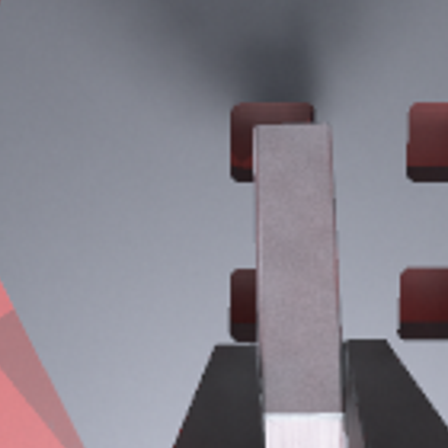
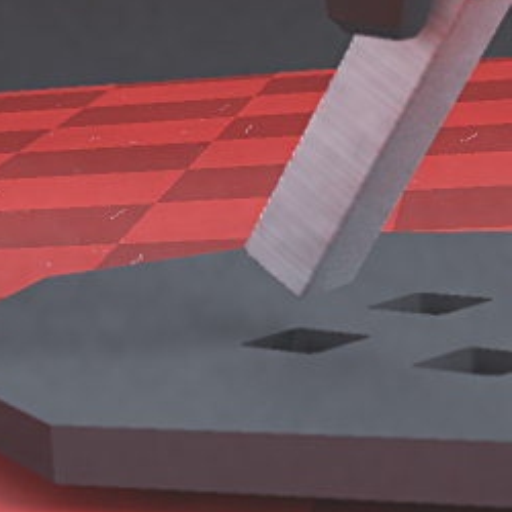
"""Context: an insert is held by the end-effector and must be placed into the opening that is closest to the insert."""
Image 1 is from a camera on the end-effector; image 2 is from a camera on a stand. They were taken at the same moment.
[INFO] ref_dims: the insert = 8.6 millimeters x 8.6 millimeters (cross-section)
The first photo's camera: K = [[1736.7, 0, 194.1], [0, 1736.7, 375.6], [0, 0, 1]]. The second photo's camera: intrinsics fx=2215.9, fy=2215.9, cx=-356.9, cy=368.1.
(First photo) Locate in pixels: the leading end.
[291, 144]
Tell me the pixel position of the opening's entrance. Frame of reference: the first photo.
[272, 143]
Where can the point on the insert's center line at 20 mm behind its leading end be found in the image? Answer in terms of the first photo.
[297, 295]
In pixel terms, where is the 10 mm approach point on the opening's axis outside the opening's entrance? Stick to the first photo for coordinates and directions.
[276, 171]
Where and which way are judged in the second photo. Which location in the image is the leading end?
[295, 268]
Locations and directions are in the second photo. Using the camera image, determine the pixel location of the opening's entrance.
[304, 340]
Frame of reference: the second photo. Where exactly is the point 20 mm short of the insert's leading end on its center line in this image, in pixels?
[382, 110]
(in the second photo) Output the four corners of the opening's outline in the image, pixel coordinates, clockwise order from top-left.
[235, 345], [297, 327], [375, 335], [313, 354]
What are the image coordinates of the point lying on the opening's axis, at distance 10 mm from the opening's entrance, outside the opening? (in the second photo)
[300, 244]
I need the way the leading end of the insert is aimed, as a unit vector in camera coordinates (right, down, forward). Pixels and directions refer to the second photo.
[-0.24, 0.74, 0.63]
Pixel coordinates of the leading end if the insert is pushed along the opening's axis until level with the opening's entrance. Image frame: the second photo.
[299, 335]
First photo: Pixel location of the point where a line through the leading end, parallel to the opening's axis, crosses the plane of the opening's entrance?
[288, 125]
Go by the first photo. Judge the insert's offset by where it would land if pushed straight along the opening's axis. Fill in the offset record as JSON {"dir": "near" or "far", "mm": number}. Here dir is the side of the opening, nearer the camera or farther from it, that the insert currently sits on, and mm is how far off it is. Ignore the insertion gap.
{"dir": "near", "mm": 2}
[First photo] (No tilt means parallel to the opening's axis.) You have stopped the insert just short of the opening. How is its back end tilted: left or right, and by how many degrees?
Left, 6°
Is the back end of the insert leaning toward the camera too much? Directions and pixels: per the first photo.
No
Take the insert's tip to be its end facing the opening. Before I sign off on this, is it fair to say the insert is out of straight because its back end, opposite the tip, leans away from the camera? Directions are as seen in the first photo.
Yes
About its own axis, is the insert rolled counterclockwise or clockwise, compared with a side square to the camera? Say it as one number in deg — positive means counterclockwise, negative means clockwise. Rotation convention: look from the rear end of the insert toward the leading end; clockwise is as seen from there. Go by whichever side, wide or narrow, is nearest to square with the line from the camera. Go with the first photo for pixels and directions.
-2
